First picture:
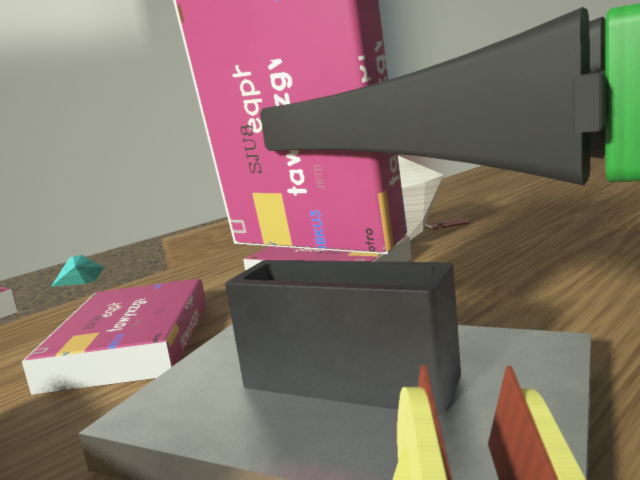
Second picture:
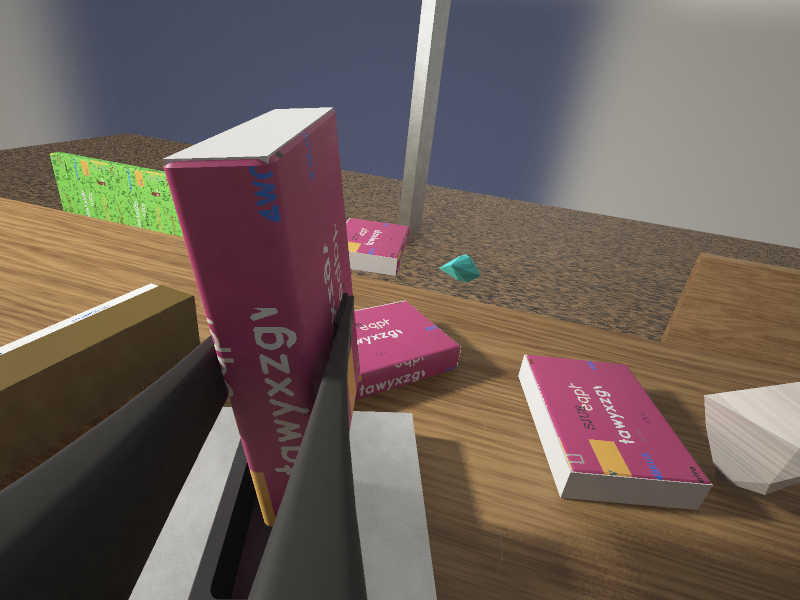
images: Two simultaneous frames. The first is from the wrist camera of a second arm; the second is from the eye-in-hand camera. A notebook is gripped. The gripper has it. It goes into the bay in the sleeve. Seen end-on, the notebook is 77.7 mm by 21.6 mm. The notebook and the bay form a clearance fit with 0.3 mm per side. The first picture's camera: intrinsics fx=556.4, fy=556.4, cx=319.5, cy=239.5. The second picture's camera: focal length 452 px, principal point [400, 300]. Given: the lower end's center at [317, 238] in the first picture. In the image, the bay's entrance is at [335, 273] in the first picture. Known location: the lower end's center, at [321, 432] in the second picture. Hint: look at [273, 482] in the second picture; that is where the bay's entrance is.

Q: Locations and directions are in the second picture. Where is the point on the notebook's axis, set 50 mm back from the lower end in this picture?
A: [302, 318]
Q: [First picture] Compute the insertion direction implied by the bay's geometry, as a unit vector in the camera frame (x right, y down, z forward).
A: [0.13, 0.96, 0.24]
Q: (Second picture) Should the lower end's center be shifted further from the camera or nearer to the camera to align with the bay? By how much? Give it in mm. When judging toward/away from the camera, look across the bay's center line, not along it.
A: Nearer, 12 mm
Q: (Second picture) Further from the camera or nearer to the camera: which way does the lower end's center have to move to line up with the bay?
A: Nearer
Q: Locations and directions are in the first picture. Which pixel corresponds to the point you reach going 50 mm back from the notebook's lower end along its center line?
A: [295, 124]
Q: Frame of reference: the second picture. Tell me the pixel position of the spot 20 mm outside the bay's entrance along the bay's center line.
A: [272, 440]
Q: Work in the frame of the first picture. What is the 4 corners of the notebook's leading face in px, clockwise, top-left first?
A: [235, 243], [260, 226], [408, 233], [389, 254]
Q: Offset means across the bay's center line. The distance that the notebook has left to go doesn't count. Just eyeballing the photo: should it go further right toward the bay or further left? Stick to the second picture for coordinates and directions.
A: It should go further left.
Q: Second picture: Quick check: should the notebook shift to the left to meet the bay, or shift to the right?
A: It should shift to the left.
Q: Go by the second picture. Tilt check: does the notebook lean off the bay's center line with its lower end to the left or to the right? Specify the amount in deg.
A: Right, 8 deg
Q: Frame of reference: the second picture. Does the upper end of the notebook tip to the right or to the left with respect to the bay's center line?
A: Left
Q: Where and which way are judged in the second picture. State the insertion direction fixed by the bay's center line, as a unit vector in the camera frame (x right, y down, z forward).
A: [-0.10, 0.88, 0.46]
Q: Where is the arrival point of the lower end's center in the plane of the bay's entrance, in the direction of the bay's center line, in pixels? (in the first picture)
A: [320, 261]
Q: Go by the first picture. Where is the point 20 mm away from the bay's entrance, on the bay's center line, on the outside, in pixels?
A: [329, 225]
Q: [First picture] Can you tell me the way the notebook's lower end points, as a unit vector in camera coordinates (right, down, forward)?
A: [0.17, 0.91, 0.37]
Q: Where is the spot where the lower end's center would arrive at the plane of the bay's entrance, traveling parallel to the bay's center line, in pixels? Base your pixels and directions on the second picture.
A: [320, 452]
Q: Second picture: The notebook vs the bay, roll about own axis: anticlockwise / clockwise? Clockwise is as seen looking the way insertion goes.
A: Clockwise
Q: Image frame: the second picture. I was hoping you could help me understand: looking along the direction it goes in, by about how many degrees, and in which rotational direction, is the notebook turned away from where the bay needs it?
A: 6° clockwise
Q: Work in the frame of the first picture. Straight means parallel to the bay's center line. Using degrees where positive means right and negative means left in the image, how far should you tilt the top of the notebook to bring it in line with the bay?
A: 3°
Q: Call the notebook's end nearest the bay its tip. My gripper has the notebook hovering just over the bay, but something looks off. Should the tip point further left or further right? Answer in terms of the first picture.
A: Further left.
